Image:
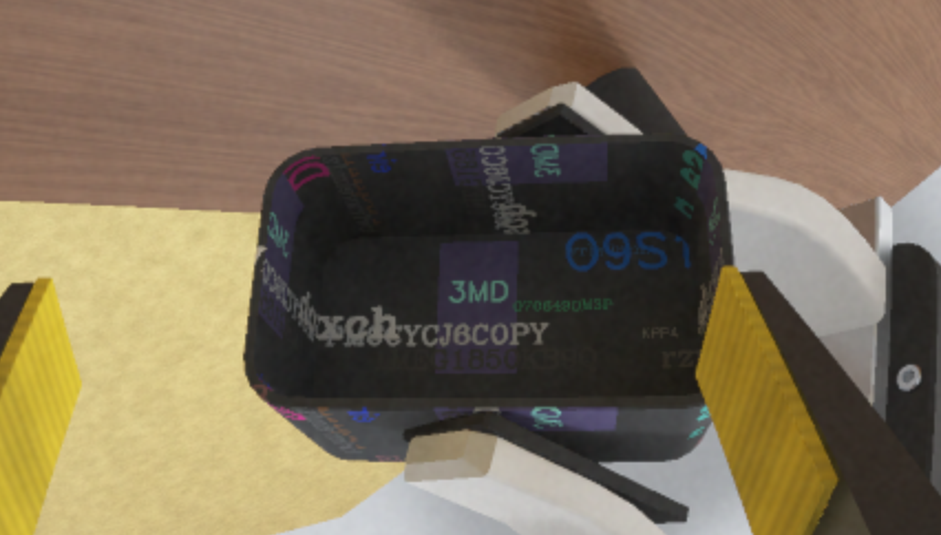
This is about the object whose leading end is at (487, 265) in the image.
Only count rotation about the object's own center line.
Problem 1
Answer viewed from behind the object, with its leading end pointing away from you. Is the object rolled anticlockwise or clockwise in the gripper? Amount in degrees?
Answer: 11° clockwise
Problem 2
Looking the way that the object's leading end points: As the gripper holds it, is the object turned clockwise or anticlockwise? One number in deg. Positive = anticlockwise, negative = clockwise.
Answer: -11
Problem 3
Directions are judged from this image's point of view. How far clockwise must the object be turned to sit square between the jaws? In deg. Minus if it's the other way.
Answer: 11
